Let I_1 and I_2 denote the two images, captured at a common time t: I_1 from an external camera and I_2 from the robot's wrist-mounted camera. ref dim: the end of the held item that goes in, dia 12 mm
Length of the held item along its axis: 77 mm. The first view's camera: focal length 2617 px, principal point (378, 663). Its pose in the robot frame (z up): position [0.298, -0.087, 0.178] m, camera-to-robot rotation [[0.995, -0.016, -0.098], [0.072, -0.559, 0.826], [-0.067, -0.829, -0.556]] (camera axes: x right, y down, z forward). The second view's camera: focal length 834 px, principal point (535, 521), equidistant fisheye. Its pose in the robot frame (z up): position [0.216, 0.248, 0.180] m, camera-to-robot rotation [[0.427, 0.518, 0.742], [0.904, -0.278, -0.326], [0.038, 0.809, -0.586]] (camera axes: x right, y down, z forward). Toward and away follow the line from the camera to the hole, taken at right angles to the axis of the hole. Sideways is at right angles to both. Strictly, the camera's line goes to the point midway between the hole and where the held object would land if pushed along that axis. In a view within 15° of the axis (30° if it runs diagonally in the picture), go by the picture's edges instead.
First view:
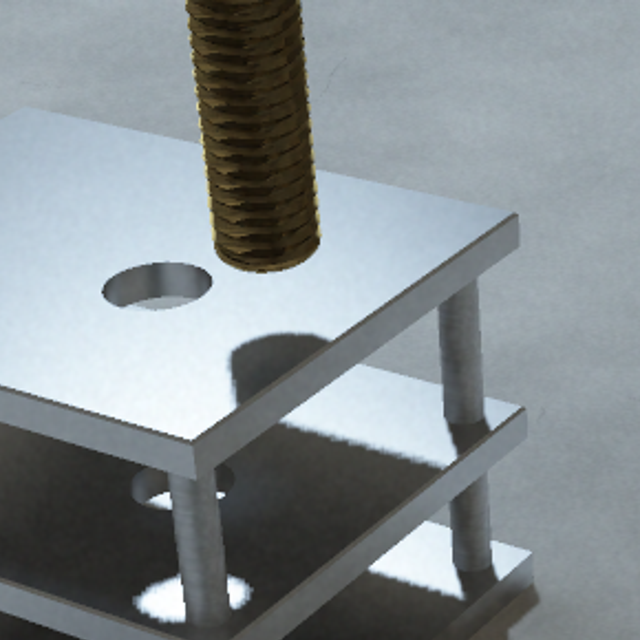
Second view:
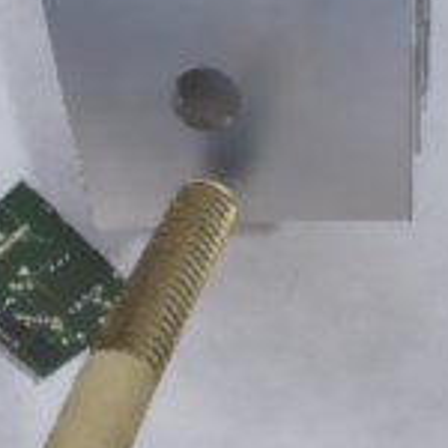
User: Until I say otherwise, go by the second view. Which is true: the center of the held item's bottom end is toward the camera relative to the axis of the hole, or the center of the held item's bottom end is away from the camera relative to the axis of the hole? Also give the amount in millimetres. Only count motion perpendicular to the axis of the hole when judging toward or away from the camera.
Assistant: 13.3 mm away
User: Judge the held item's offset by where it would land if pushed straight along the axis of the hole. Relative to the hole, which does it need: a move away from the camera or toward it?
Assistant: toward
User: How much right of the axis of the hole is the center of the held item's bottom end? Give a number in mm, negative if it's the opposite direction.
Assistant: 9.2
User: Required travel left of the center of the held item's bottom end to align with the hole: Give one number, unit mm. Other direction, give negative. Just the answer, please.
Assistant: 9.2
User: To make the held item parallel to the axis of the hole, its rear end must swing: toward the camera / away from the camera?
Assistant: Toward
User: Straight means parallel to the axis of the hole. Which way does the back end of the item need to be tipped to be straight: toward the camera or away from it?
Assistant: The back end needs to be tipped toward the camera.
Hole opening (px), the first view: (157, 286)
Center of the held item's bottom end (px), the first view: (267, 245)
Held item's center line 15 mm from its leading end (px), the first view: (255, 123)
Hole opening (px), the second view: (205, 100)
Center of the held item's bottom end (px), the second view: (207, 204)
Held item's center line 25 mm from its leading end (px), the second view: (154, 305)
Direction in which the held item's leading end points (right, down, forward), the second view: [0.08, -0.85, 0.52]
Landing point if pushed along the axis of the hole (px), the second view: (219, 179)
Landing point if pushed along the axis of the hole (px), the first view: (274, 314)
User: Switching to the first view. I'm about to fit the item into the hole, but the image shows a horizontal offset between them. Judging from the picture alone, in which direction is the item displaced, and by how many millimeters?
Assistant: Right, 12.6 mm.
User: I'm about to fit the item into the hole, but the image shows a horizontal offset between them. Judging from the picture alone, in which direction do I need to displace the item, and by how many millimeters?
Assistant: Left, 12.6 mm.
